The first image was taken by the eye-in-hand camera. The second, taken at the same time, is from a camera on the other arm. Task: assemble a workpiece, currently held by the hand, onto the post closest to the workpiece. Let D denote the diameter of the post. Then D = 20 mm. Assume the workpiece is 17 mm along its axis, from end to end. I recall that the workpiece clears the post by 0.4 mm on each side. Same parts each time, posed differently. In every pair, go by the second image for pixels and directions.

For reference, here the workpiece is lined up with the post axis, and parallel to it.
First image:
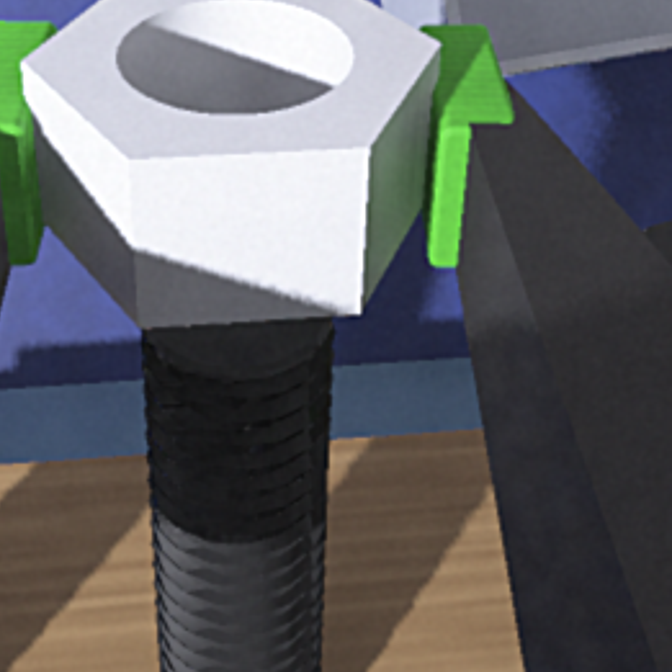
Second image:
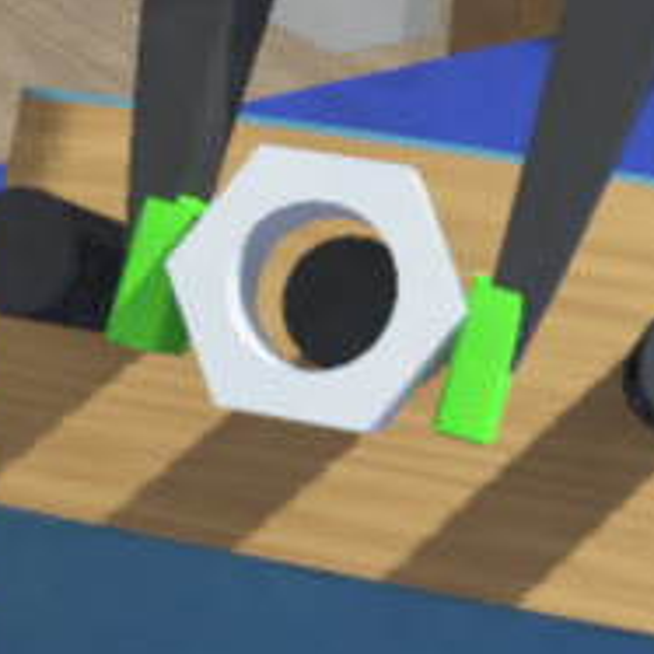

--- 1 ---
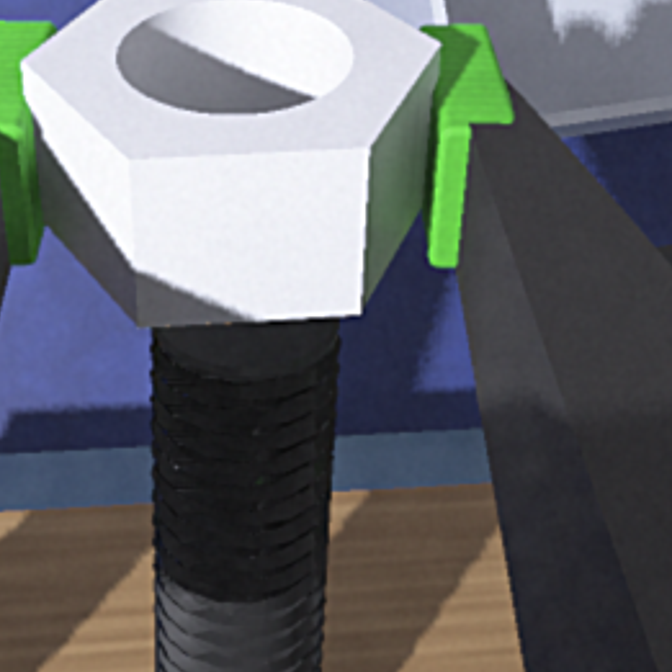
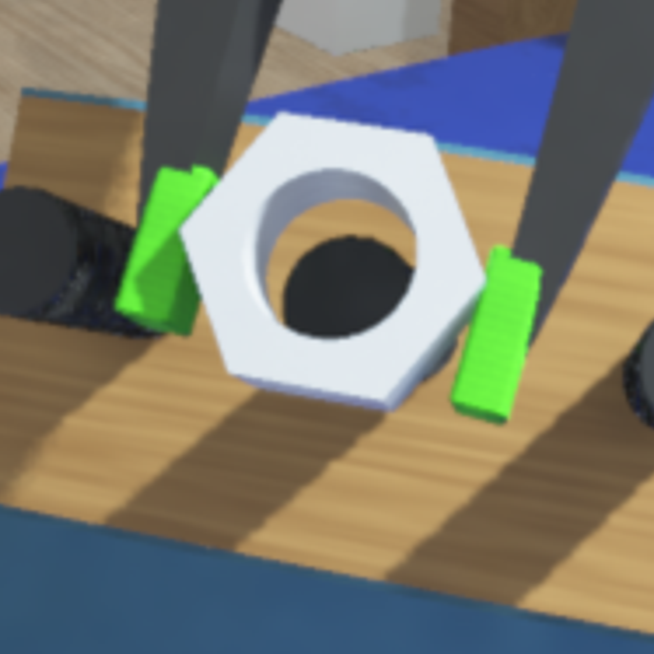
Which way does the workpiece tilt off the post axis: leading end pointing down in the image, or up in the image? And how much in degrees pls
4.6 deg down
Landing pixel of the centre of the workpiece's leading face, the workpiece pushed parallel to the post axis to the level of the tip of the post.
(361, 286)
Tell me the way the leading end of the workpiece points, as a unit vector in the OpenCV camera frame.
[0.15, 0.05, 0.99]

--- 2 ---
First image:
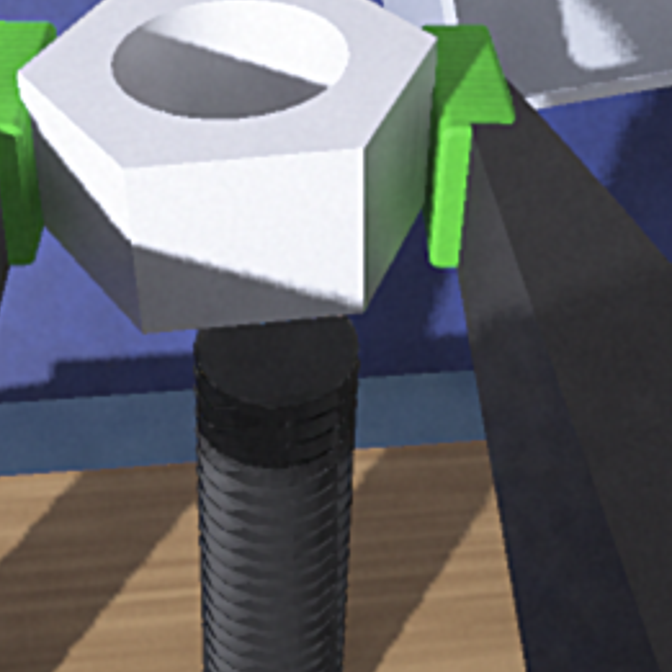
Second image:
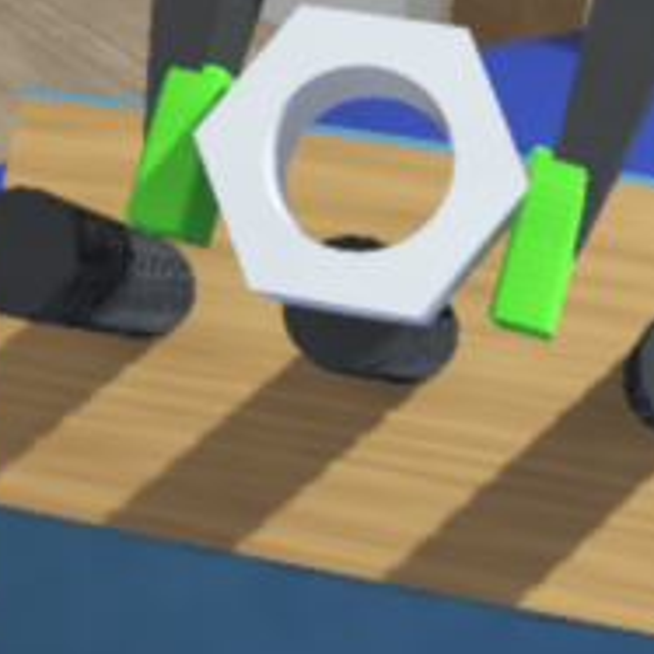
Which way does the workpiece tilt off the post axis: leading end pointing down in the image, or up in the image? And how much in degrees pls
0.1 deg down
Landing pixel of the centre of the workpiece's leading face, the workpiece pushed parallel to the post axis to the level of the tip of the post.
(401, 213)
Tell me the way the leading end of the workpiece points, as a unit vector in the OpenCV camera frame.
[0.15, -0.03, 0.99]

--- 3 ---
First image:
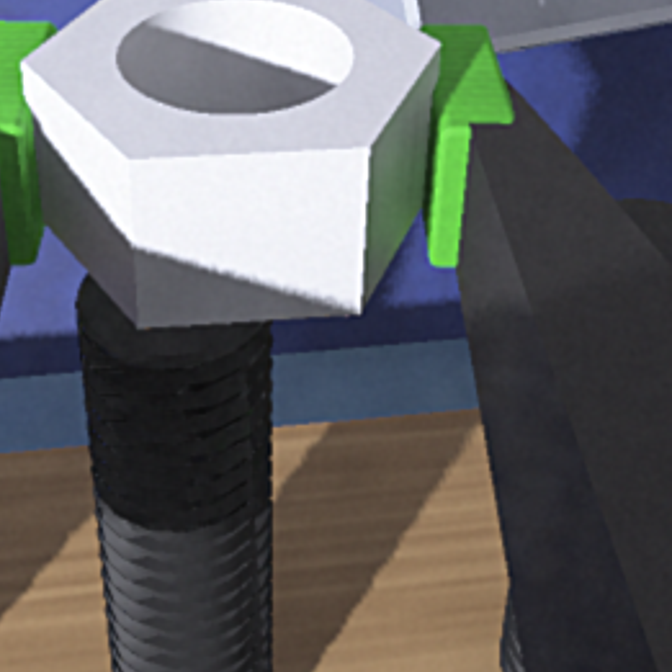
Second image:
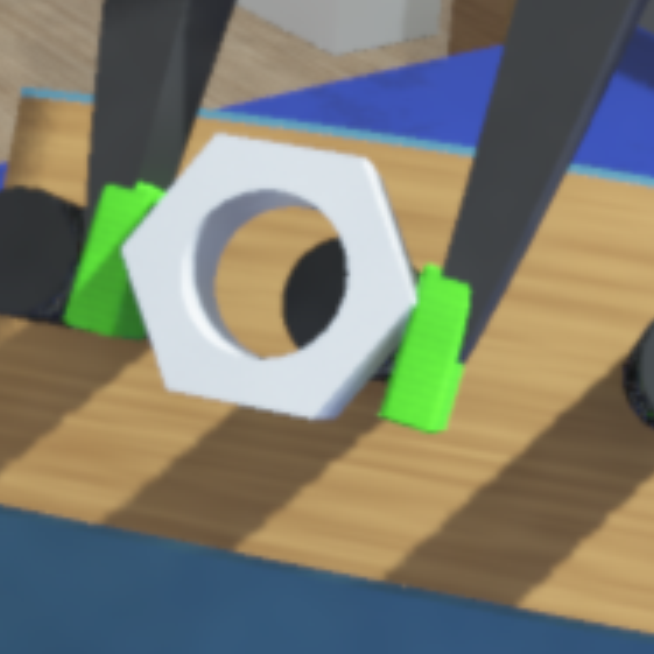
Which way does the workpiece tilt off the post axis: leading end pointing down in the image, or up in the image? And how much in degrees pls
0.4 deg up
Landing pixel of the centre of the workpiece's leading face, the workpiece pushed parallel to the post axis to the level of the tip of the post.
(305, 290)
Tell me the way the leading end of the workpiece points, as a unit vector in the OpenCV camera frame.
[0.20, -0.04, 0.98]

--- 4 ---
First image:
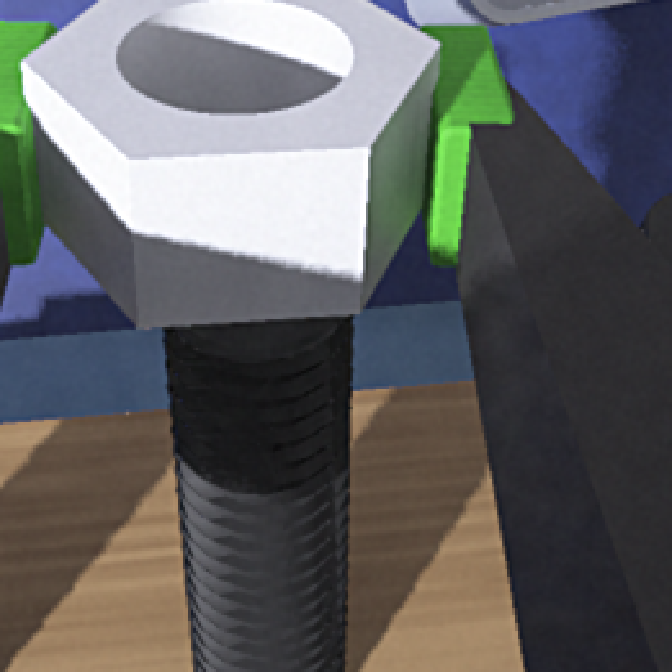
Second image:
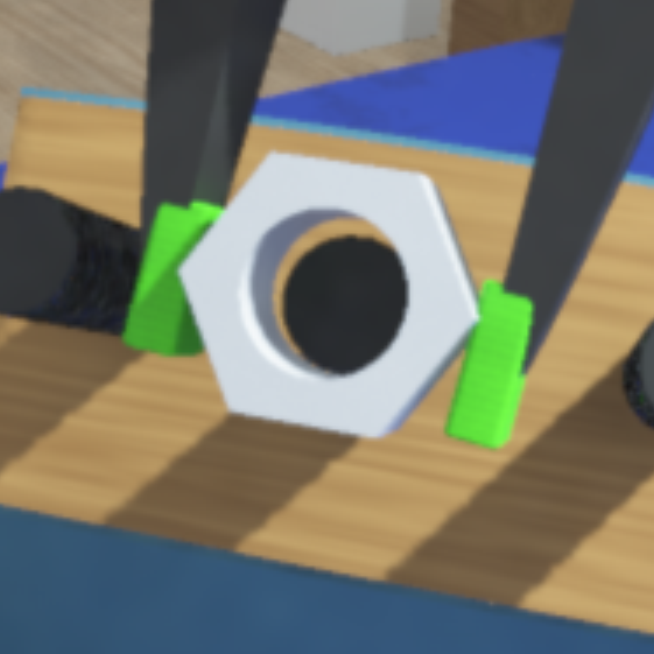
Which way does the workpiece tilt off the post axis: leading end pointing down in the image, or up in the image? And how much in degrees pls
3.1 deg up
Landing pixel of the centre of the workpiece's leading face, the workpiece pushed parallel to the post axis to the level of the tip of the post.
(361, 302)
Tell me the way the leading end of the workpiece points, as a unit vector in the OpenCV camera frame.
[0.23, -0.08, 0.97]
